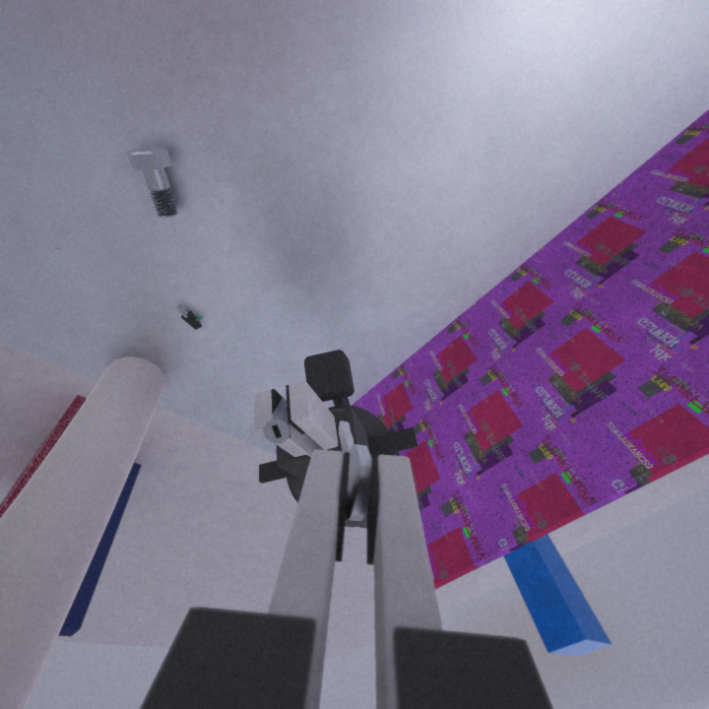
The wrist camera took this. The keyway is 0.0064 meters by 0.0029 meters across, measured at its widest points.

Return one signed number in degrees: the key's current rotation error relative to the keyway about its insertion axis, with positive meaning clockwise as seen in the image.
30
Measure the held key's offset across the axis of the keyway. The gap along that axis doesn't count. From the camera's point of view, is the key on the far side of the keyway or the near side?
The near side
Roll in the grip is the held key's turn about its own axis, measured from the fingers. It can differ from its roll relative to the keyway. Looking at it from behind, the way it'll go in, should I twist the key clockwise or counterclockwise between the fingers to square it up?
counterclockwise
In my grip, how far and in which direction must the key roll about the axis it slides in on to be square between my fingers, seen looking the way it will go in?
9° counterclockwise
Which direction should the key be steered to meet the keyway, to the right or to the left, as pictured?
It should be steered to the left.
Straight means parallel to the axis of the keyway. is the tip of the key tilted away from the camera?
yes
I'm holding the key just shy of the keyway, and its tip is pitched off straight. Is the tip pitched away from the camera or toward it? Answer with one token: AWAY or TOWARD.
AWAY
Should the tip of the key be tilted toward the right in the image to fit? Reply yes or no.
yes
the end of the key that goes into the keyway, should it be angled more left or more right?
right
